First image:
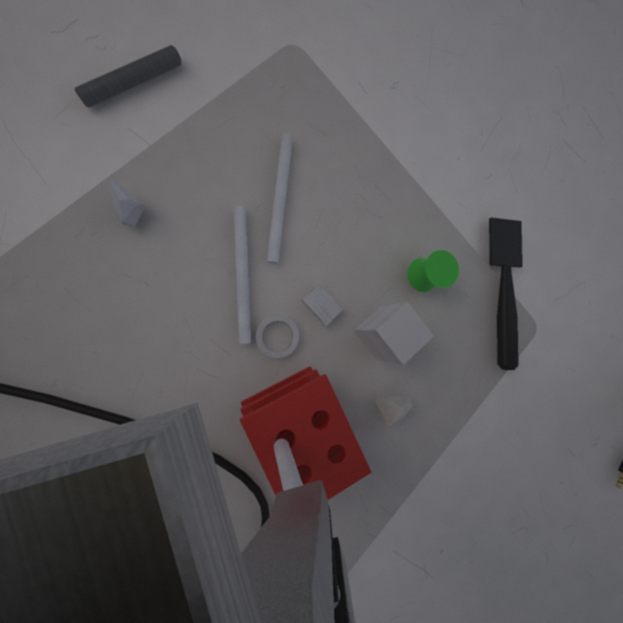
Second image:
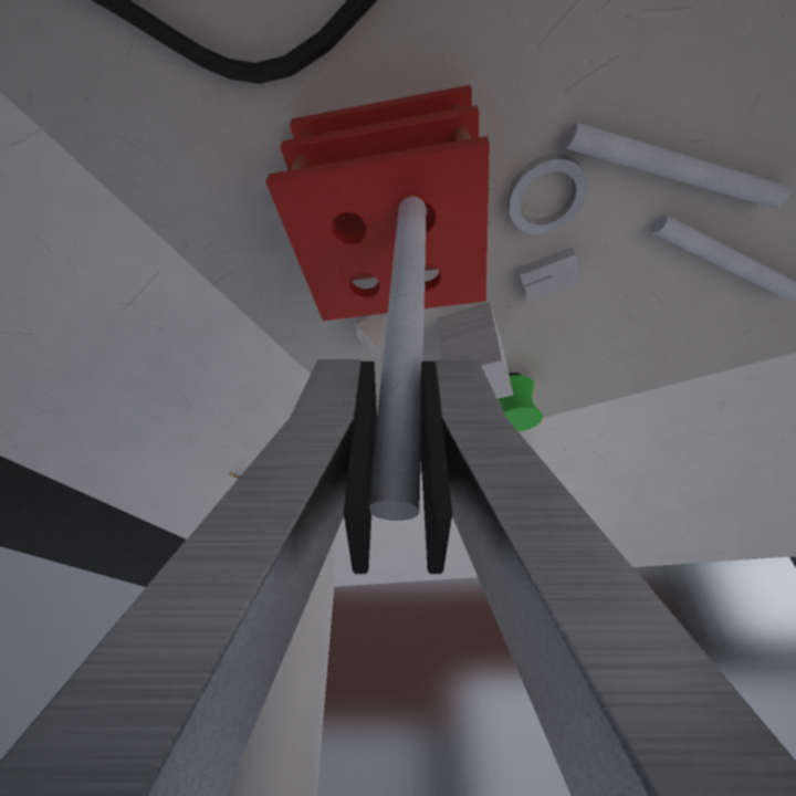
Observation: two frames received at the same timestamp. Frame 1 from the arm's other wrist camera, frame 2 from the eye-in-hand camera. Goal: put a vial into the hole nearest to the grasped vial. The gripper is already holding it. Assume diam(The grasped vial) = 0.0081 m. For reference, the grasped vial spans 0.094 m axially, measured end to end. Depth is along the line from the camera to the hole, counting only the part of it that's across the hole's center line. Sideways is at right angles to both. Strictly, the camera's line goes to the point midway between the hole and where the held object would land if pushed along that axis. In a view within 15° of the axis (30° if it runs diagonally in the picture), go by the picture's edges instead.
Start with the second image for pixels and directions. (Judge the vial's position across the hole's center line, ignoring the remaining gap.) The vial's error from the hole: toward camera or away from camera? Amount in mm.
Toward camera, 3.6 mm.
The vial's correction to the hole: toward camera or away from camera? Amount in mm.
Away from camera, 3.6 mm.
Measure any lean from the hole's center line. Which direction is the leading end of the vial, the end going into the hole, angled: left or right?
right
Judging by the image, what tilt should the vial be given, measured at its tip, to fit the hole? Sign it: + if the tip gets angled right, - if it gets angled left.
-3°
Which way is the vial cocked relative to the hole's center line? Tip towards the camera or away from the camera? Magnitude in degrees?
1° away
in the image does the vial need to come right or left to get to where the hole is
right
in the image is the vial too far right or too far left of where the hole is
too far left
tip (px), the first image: [281, 445]
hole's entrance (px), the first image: [286, 439]
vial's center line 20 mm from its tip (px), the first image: [285, 462]
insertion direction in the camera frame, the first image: [-0.21, 0.06, 0.98]
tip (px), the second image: [412, 208]
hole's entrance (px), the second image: [418, 219]
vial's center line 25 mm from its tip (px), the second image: [409, 257]
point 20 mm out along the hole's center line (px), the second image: [420, 257]
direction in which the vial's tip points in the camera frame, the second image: [0.05, -0.79, 0.61]
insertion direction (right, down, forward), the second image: [0.00, -0.80, 0.60]
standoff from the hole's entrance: 0.4 mm
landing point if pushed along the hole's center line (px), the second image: [412, 208]
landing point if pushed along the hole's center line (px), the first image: [280, 445]
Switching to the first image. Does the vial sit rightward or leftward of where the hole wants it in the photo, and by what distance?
Leftward, 3.5 mm
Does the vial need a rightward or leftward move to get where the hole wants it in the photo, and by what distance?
Rightward, 3.5 mm
